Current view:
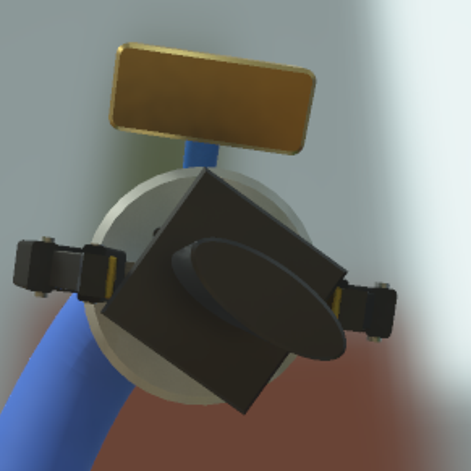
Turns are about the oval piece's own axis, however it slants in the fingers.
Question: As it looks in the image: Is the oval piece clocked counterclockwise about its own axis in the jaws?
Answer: No
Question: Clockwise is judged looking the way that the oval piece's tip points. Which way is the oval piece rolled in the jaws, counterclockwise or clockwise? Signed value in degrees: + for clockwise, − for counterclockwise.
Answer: -28
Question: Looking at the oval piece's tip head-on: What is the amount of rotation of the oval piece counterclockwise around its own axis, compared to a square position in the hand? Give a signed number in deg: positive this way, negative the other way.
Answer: -28
